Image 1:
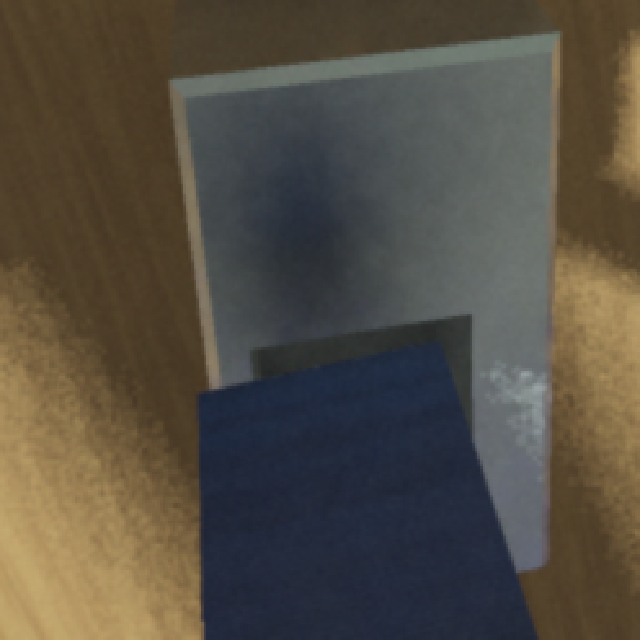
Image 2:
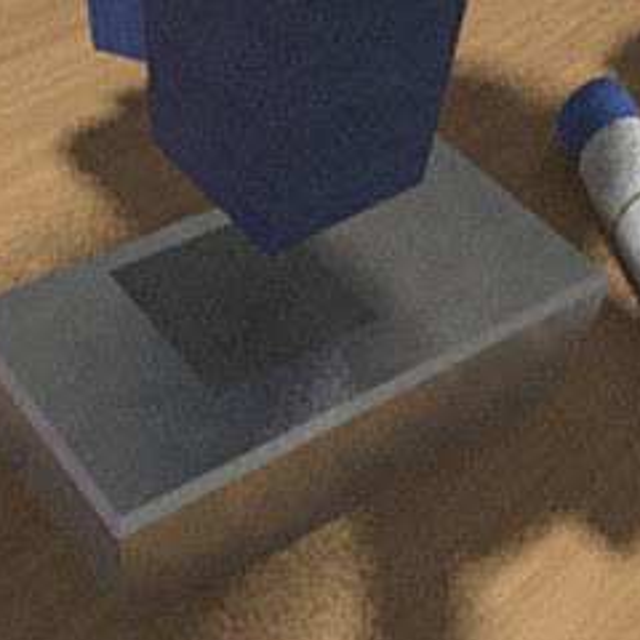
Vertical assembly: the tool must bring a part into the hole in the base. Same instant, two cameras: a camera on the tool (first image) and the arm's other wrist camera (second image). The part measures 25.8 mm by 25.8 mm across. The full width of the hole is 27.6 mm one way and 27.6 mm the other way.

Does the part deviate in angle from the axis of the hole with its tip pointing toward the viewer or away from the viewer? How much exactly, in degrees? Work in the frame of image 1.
toward, 1 degree

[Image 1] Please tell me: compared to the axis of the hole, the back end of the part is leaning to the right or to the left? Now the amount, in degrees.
right, 2 degrees

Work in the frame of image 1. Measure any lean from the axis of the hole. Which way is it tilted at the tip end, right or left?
left

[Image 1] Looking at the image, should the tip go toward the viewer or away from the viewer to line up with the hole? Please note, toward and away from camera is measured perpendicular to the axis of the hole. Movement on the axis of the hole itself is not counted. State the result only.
away

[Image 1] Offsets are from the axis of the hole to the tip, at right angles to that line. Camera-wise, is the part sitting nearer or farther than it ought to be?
nearer
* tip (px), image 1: (330, 444)
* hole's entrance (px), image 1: (367, 416)
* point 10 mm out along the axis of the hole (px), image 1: (381, 489)
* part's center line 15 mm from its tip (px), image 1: (354, 585)
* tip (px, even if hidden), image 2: (286, 170)
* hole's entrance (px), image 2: (243, 295)
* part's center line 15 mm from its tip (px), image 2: (297, 52)
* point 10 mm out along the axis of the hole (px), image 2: (246, 231)
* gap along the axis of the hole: 11.7 mm
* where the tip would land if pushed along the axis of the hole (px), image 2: (279, 247)
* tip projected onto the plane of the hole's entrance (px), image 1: (319, 360)
